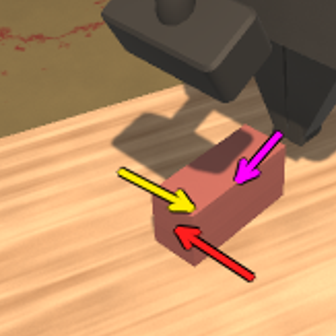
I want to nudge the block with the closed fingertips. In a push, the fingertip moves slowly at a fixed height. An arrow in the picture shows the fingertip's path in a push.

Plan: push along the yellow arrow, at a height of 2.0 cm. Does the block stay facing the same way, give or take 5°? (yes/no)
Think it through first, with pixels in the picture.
The push goes from (121, 171) to (190, 207).
In the picture, it goes mostly right.
The center of mass is at (220, 192). Projected to the push's height, it's at (220, 184).
The push's line passes below the center of mass.
Pushing right, below the center of mass, turns it counterclockwise.
Answer: no
